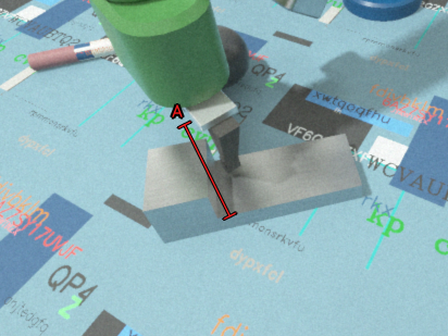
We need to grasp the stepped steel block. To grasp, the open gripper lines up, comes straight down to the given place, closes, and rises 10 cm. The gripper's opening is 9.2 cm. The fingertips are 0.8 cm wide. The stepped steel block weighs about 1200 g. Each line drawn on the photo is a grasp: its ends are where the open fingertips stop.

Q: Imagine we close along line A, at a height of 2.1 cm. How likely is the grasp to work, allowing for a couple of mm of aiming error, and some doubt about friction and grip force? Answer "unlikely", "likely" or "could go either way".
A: unlikely
